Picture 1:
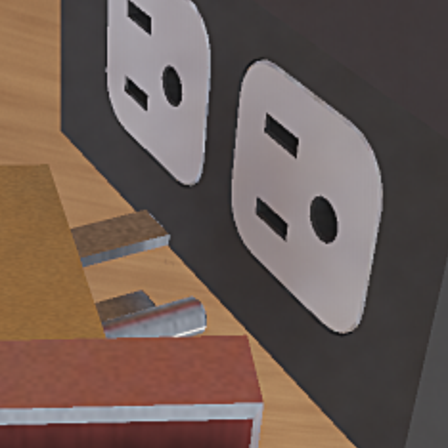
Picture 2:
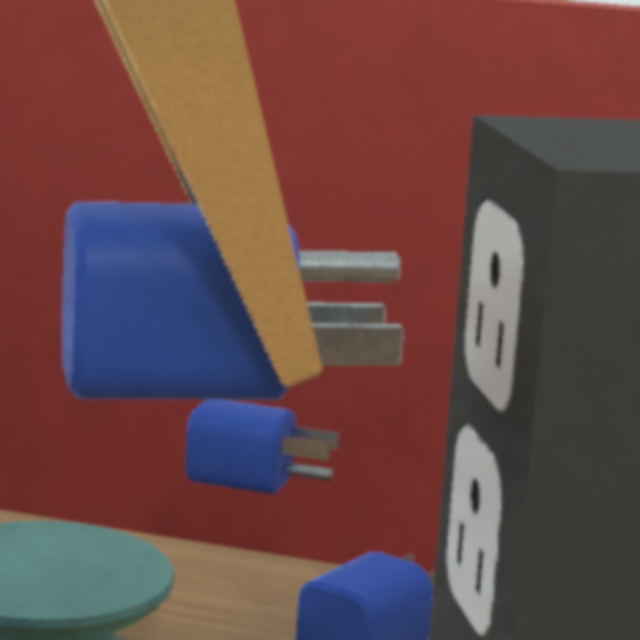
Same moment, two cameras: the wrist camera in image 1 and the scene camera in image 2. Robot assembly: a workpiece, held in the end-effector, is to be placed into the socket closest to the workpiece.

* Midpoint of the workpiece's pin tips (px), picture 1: (176, 288)
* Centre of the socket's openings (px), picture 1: (297, 197)
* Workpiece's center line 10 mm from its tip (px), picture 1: (105, 308)
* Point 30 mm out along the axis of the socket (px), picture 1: (86, 252)
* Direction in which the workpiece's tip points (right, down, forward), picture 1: [0.91, -0.26, 0.32]
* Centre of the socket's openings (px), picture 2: (491, 304)
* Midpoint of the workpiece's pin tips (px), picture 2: (395, 303)
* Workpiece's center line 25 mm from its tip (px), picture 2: (240, 301)
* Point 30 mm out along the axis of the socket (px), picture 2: (313, 302)
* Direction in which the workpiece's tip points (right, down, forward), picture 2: [0.99, 0.01, 0.16]
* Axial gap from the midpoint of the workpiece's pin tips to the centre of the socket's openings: 18.2 mm
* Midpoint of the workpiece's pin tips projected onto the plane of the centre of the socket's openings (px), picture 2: (505, 304)
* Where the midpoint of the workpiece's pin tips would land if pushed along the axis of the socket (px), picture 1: (299, 254)

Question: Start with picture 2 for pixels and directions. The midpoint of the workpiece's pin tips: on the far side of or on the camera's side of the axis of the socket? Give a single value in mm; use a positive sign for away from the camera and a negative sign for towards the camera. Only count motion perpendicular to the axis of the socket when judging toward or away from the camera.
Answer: -7.9
